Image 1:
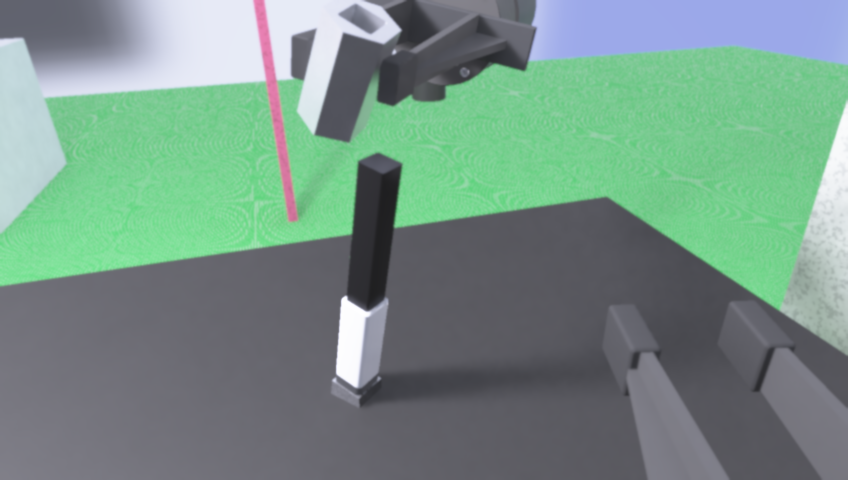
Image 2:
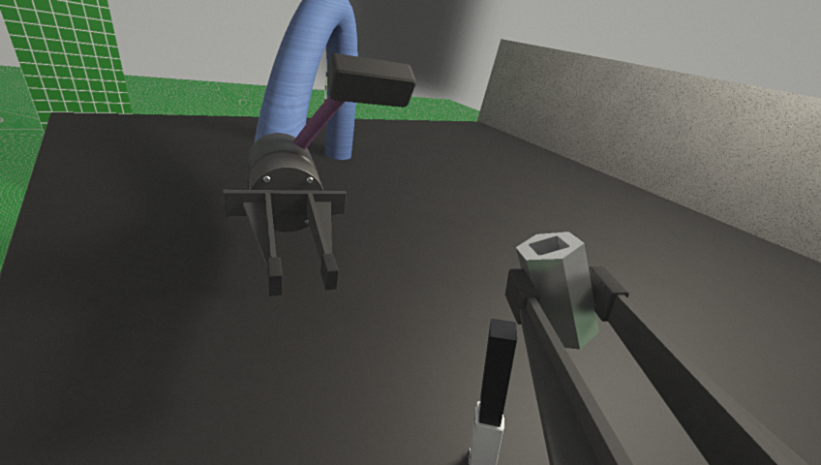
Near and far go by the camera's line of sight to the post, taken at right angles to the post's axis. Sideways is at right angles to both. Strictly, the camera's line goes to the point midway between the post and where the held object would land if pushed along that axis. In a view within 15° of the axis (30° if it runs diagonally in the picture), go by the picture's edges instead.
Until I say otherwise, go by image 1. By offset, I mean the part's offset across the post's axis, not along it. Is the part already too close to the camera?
No
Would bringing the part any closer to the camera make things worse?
No
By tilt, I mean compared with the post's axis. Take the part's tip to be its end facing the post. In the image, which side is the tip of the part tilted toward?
Left
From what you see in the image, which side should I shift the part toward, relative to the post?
The right
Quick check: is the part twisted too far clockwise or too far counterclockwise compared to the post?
counterclockwise
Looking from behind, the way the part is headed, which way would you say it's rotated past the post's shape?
Counterclockwise.
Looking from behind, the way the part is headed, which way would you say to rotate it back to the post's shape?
Clockwise.
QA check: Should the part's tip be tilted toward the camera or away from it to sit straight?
The tip should be tilted 16° toward the camera.
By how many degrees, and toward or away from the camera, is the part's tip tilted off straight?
16 degrees, away from the camera.
